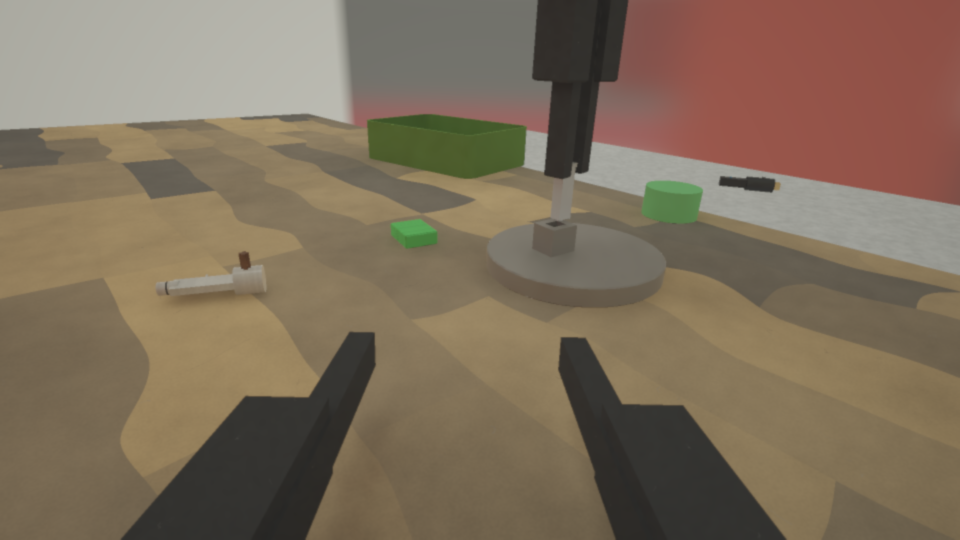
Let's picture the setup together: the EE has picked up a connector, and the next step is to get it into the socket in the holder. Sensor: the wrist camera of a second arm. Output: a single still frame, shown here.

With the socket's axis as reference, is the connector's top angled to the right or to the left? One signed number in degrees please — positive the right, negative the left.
0
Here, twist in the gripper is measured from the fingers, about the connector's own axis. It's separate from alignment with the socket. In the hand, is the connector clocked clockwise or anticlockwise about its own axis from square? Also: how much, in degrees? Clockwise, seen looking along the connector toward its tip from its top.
Can't tell exactly from this view: probably between 38 degrees clockwise and 9 degrees clockwise. I'd look again from closer, or from another side.
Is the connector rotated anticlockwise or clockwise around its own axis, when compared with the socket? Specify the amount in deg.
Hard to tell from this view: somewhere between 17 degrees clockwise and 13 degrees anticlockwise. I'd look again from closer, or from another side.
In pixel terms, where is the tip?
[560, 218]
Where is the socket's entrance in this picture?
[555, 223]
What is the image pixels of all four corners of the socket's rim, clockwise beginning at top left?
[544, 223], [557, 220], [566, 224], [554, 227]
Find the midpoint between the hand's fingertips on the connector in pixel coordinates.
[566, 174]
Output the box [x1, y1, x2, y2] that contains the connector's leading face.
[550, 215, 570, 221]
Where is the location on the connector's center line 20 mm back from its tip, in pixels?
[563, 181]
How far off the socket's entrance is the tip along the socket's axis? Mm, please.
1.8 mm
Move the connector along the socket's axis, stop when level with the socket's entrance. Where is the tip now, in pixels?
[559, 221]
